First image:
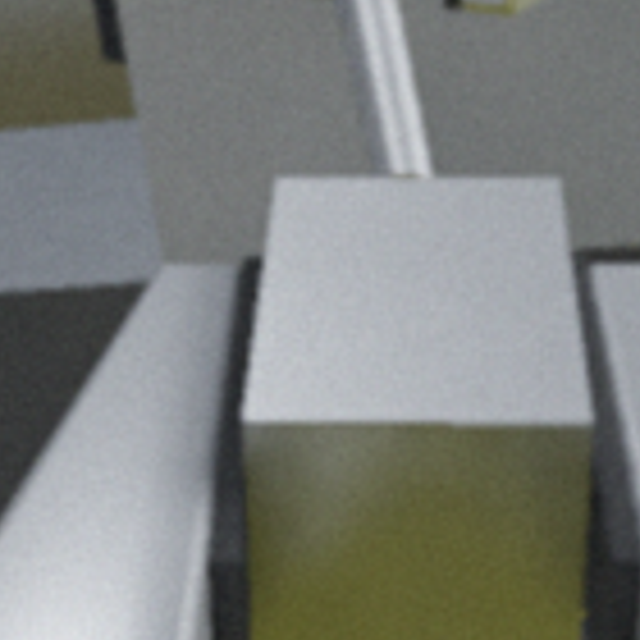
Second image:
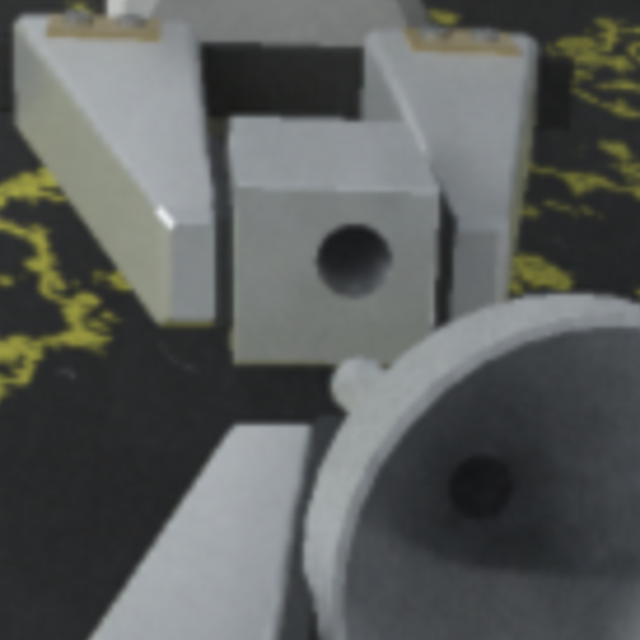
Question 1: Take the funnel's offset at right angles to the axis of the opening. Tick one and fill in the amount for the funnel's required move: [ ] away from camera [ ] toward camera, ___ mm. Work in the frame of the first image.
Toward camera, 6 mm
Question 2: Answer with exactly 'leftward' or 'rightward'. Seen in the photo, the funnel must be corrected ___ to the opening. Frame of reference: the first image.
leftward
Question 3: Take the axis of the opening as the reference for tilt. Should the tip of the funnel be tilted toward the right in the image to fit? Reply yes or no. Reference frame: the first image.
no
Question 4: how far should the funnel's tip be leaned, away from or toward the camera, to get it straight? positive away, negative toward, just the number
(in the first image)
-9°
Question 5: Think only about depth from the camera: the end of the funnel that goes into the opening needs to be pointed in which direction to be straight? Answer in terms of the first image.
Toward the camera
